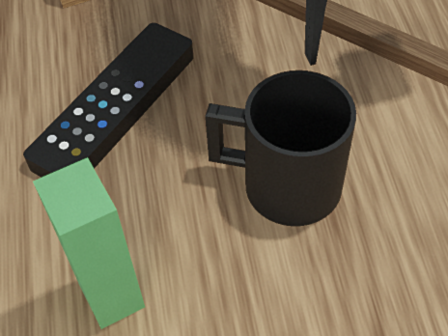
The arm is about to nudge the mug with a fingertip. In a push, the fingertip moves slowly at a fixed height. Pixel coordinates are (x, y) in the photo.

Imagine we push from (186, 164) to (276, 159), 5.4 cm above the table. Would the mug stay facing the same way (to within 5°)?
No

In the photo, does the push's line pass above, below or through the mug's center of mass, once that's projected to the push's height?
Below it

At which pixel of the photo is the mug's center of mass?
(288, 154)

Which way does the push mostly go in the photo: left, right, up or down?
right
